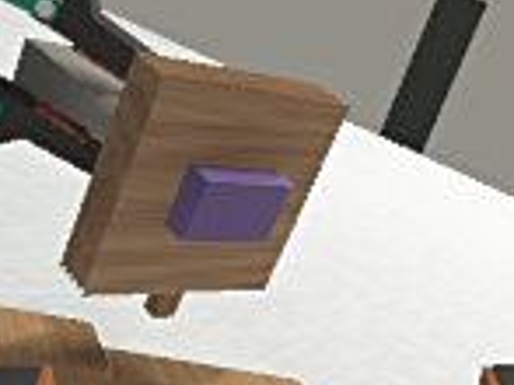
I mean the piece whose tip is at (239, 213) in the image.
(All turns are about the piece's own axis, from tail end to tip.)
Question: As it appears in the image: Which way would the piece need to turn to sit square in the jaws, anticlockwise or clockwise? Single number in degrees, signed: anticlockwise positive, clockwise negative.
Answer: -9.5
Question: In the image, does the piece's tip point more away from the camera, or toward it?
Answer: Toward
